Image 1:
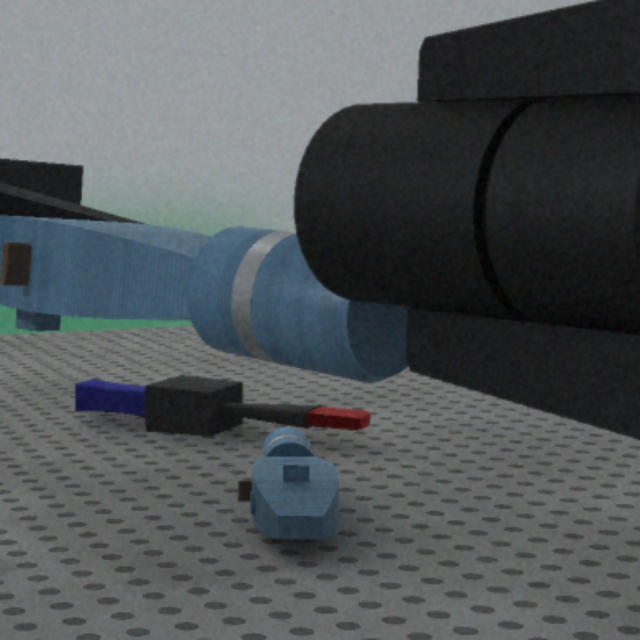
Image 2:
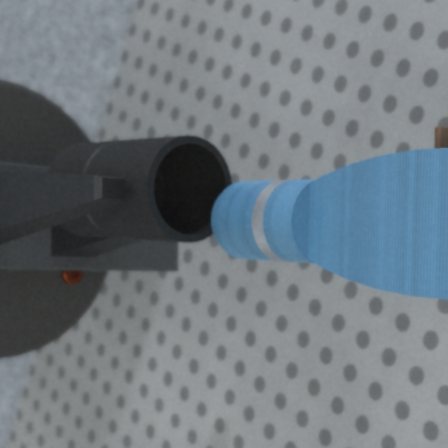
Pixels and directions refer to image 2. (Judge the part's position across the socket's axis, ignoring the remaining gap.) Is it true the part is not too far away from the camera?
No
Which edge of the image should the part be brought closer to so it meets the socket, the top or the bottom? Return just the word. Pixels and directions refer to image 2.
top
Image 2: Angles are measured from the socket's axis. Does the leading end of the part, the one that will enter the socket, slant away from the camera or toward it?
away
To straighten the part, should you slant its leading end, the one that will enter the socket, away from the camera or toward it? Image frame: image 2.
toward
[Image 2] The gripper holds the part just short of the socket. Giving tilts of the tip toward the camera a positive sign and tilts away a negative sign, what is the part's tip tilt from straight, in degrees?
-2°
